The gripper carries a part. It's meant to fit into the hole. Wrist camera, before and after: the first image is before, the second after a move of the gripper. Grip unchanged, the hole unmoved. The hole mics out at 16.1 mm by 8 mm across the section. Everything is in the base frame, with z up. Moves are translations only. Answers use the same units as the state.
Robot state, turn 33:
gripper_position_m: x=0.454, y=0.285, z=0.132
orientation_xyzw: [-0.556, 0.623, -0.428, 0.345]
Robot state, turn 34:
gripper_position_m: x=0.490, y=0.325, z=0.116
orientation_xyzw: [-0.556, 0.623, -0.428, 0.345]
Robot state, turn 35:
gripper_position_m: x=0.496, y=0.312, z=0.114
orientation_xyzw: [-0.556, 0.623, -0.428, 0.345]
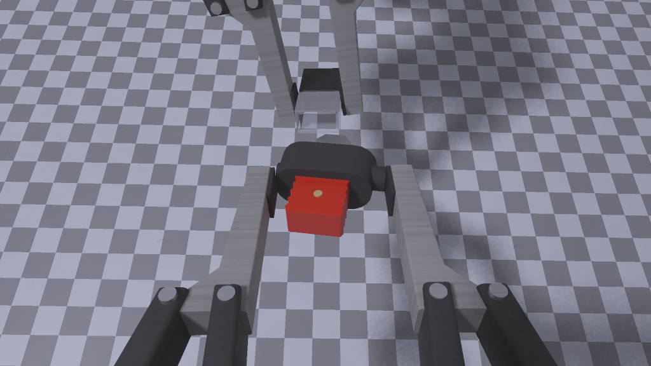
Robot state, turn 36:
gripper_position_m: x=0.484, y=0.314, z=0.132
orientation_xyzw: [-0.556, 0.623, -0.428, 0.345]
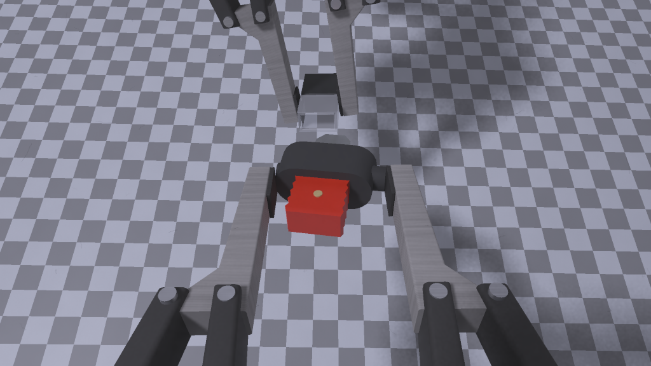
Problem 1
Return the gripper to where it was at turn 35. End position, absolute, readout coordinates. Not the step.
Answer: x=0.496, y=0.312, z=0.114
